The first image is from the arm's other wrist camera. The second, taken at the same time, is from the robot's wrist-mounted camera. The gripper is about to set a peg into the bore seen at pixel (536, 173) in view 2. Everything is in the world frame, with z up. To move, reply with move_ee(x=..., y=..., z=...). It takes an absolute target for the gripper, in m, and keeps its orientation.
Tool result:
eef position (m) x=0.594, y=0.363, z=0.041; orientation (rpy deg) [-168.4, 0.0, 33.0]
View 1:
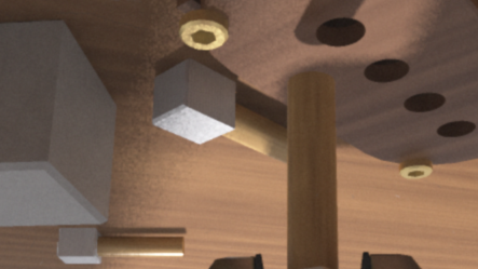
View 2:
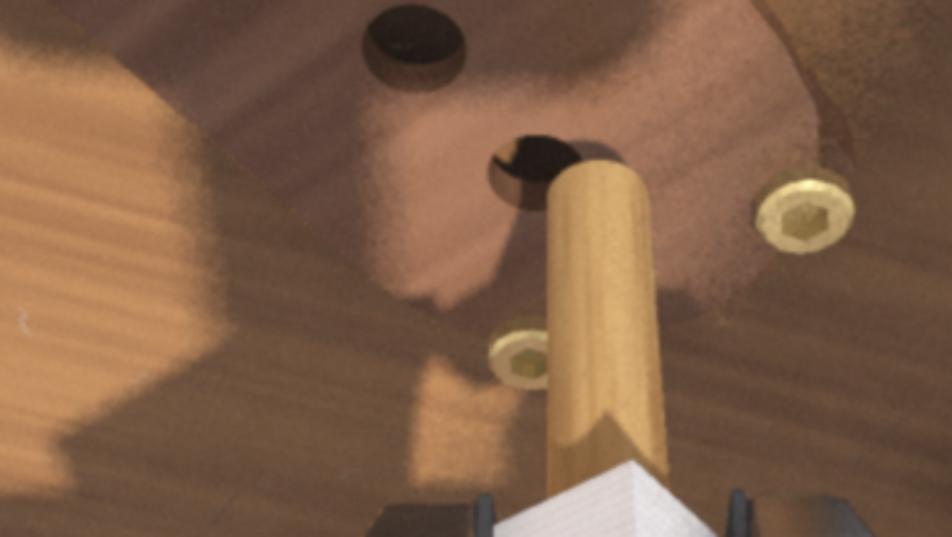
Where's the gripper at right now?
x=0.594, y=0.363, z=0.041

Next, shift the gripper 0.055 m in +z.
move_ee(x=0.594, y=0.363, z=0.096)

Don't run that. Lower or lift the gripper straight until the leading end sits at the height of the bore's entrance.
move_ee(x=0.594, y=0.363, z=0.035)
